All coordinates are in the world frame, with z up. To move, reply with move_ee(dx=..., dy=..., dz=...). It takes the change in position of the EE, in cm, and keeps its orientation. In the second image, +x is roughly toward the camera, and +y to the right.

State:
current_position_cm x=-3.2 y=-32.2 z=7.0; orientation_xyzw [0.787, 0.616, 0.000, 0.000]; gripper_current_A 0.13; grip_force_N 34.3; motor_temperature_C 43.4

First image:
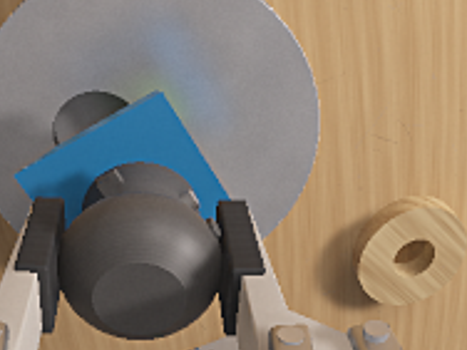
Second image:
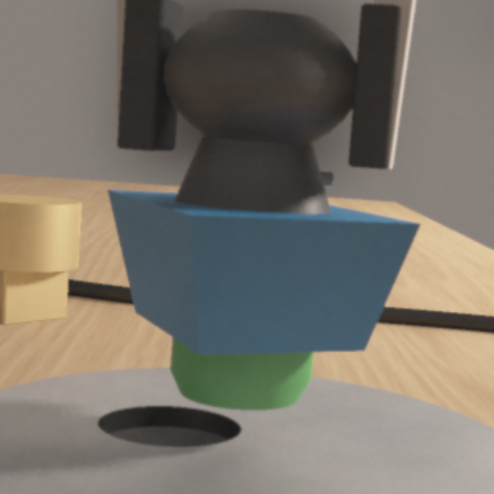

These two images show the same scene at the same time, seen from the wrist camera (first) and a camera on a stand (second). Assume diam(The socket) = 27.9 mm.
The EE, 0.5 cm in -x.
move_ee(dx=-0.5, dy=0.0, dz=0.0)
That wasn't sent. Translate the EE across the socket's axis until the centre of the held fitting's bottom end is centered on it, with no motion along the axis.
move_ee(dx=-0.6, dy=-1.3, dz=0.0)
